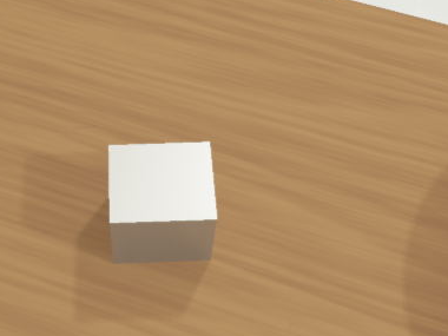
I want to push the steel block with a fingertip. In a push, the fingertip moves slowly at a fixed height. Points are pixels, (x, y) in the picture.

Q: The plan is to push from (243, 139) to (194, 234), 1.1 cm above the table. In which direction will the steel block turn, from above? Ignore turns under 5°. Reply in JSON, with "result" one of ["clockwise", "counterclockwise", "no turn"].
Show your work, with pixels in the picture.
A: In the picture, it goes mostly down.
The center of mass is at (160, 203).
The push's line passes right of the center of mass.
Pushing down, right of the center of mass, turns it clockwise.
Answer: {"result": "clockwise"}
